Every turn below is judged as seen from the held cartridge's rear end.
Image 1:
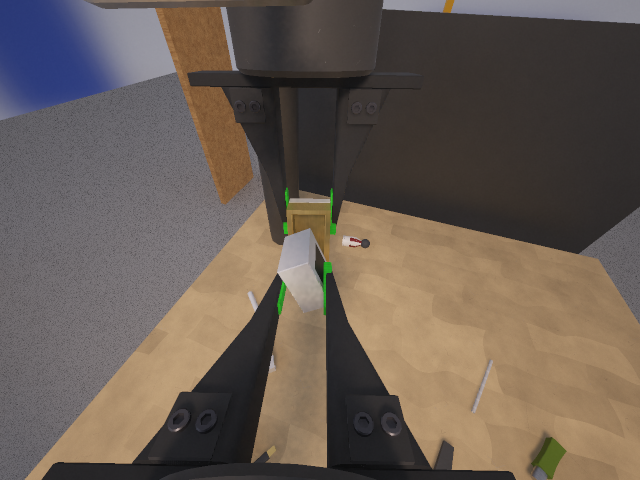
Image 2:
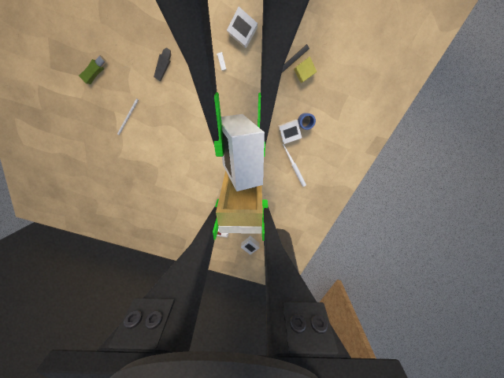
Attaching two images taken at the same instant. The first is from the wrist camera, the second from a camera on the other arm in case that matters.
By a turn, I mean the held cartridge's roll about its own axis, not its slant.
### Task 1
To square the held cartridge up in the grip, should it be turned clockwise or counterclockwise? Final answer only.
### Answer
Clockwise
